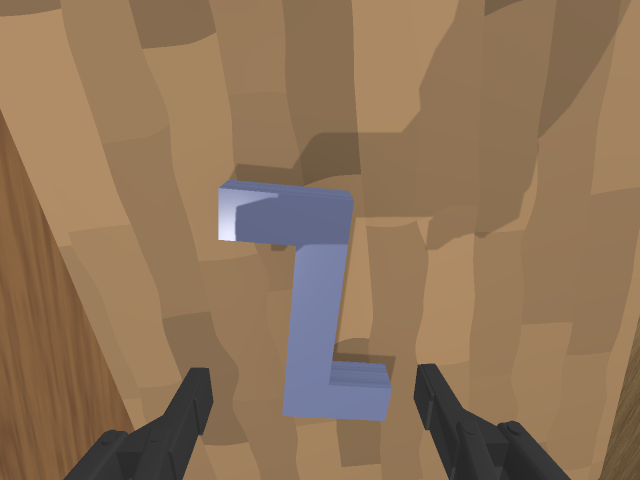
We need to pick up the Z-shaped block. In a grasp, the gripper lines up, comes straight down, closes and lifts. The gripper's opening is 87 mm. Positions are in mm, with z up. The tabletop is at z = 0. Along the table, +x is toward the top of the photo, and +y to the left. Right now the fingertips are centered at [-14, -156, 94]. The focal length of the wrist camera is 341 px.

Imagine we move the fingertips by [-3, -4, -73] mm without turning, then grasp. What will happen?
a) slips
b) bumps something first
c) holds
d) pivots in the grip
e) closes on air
c

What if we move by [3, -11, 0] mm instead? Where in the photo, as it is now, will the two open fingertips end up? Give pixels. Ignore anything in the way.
[236, 379] and [440, 376]

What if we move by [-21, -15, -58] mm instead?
[266, 341] and [409, 339]

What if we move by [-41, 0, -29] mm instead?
[234, 403] and [392, 400]

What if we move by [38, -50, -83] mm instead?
[321, 234] and [461, 233]

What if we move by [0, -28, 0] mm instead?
[279, 383] and [480, 379]

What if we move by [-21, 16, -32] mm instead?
[201, 371] and [364, 368]

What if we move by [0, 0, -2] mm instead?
[212, 381] and [414, 378]

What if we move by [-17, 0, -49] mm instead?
[237, 344] and [387, 342]
